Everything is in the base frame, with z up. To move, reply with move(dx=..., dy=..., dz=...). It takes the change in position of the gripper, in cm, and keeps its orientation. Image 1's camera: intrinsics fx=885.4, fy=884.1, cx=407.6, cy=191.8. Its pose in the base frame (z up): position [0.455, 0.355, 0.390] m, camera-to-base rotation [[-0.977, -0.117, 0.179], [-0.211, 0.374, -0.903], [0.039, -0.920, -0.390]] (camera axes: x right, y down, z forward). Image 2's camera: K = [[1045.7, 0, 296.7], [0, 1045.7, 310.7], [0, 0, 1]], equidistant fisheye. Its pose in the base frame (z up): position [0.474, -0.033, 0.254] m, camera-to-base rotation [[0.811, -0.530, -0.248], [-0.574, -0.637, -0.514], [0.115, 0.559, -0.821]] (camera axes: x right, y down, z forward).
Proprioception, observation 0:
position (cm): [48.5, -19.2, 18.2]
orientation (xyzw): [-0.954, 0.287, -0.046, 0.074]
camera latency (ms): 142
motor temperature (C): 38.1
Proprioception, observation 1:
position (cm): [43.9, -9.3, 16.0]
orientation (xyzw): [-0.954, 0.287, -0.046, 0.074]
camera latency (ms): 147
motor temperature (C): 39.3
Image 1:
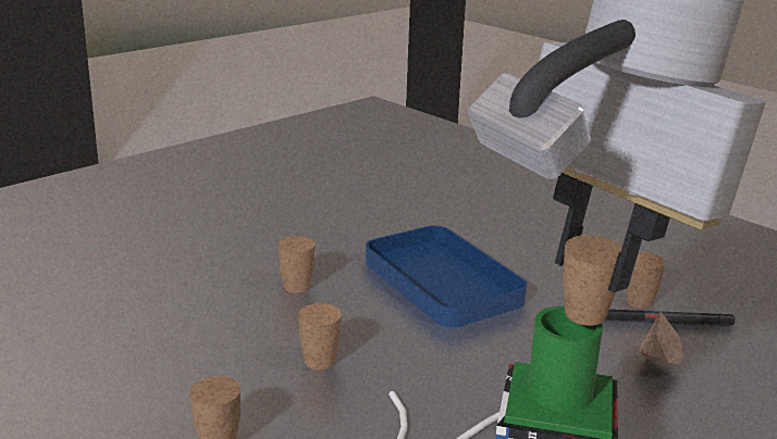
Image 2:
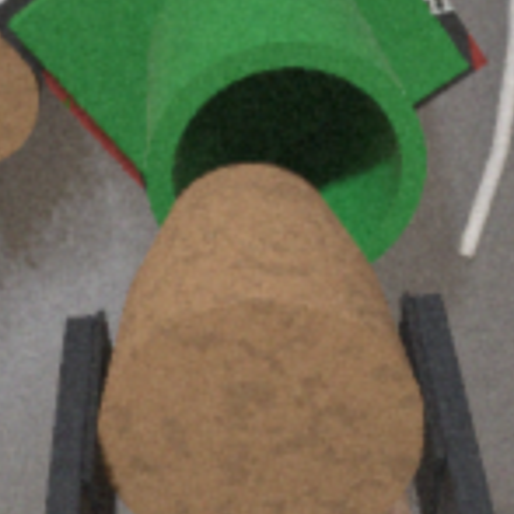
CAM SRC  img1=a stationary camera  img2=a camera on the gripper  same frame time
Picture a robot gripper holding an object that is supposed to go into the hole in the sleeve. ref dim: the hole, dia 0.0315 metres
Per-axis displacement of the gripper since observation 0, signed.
[-4.6, 9.9, -2.2]

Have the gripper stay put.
move(dx=0.0, dy=0.0, dz=0.0)

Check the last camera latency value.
147 ms
